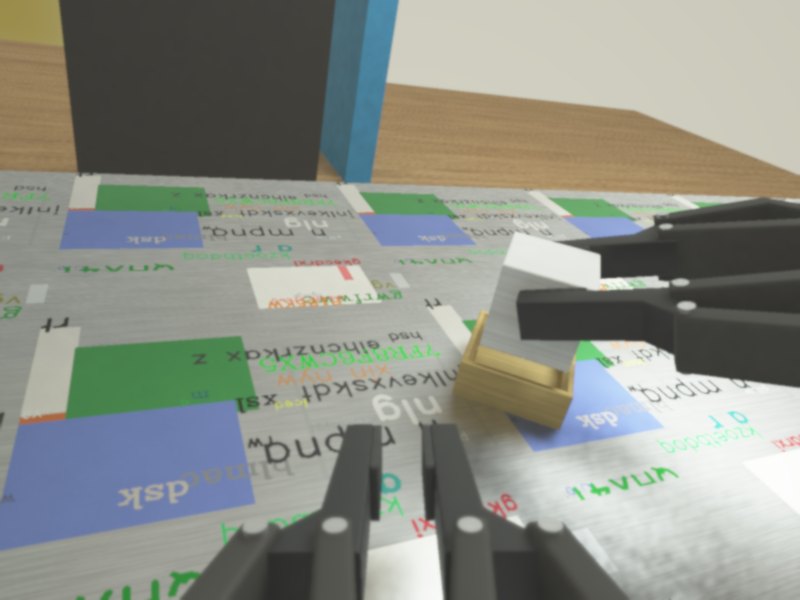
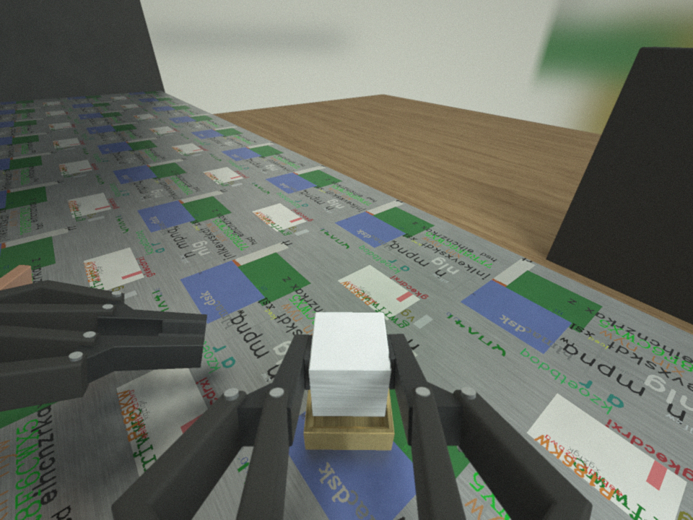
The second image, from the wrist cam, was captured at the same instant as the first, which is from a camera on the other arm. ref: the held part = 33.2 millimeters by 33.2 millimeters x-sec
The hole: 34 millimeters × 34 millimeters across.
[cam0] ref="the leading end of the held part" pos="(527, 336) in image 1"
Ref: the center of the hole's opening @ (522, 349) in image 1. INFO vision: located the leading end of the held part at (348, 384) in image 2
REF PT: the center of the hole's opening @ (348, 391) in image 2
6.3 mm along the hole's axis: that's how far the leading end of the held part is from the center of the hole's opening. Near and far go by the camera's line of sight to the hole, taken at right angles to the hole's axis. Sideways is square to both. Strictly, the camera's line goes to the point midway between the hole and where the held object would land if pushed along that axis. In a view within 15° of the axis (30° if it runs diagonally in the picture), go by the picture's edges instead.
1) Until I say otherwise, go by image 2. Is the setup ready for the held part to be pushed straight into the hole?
Yes. It's lined up and straight, so slide it straight in.

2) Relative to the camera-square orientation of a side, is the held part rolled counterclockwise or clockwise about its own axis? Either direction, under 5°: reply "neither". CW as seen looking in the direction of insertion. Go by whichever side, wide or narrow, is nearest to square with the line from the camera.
neither
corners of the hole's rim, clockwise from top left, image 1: (488, 316), (567, 341), (562, 387), (473, 358)
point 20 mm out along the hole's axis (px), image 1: (537, 307)
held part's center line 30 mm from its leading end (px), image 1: (550, 270)
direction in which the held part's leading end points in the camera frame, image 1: [-0.16, 0.85, 0.50]
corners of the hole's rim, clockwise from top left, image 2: (318, 364), (378, 364), (384, 424), (313, 424)
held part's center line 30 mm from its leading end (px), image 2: (349, 344)
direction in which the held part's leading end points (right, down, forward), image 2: [-0.01, 0.82, 0.57]
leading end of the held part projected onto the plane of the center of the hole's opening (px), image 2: (348, 392)
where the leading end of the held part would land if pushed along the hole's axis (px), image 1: (523, 349)
